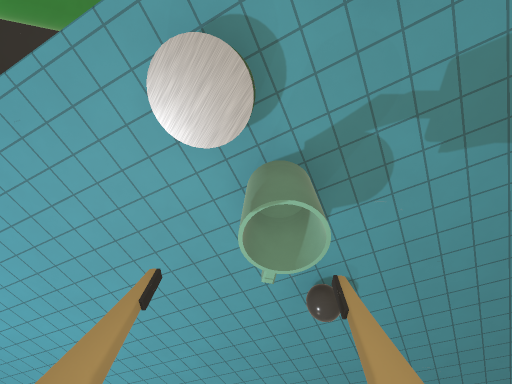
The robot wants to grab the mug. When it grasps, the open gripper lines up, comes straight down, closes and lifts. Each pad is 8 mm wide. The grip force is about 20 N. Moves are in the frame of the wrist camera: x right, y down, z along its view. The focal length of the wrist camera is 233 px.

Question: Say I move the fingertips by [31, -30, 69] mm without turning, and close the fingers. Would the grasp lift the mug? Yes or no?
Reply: Yes

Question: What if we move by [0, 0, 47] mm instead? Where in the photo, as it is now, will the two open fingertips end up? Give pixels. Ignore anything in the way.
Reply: [185, 252] and [312, 257]

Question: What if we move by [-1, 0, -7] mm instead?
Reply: [155, 277] and [334, 283]

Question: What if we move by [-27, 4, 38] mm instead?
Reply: [146, 260] and [279, 265]

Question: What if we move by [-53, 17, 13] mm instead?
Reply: [89, 290] and [243, 297]
